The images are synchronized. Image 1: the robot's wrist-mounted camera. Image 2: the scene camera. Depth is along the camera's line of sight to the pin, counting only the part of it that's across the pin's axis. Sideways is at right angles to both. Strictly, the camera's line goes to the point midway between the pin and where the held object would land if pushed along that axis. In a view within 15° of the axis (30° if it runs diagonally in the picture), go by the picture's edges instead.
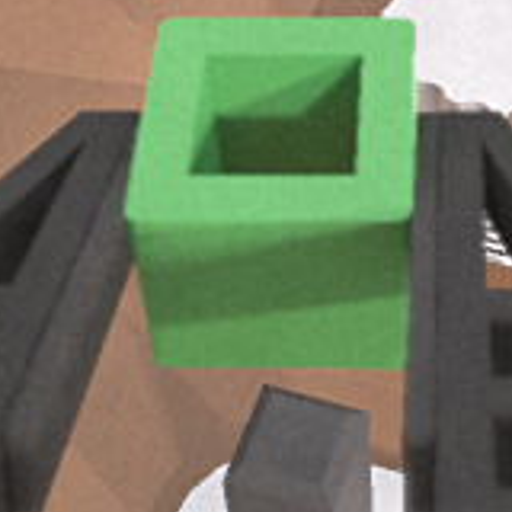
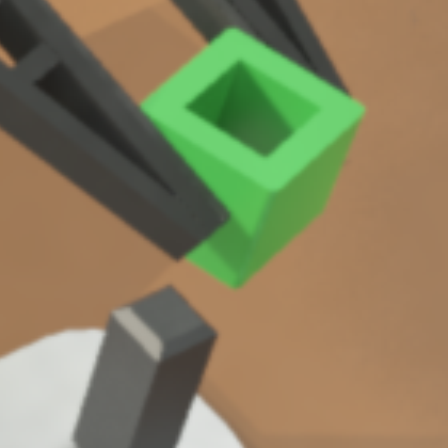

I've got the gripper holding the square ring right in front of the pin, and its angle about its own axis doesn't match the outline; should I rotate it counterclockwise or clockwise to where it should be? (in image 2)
Rotate it 16° clockwise.
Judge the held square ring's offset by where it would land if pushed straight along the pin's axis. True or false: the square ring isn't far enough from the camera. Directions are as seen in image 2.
True
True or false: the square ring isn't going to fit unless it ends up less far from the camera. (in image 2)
False
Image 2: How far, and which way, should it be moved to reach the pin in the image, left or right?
1.5 mm left
